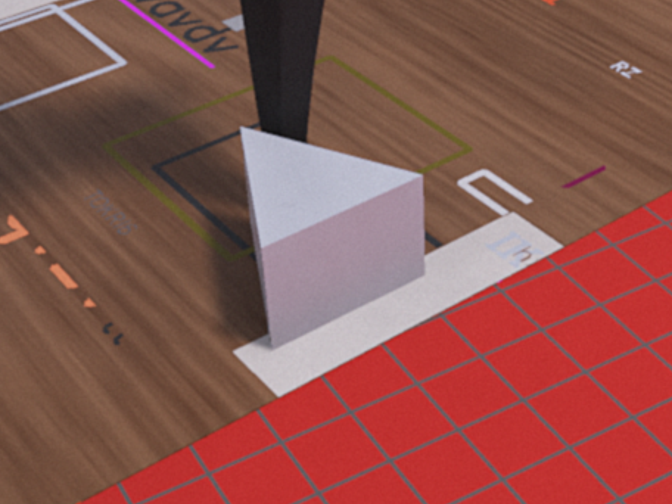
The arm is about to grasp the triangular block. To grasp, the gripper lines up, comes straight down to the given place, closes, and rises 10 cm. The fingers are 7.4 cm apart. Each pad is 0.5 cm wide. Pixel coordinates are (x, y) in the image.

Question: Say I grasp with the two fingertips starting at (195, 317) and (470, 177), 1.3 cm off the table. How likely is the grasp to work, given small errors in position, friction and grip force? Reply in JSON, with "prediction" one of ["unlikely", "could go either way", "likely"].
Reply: {"prediction": "could go either way"}
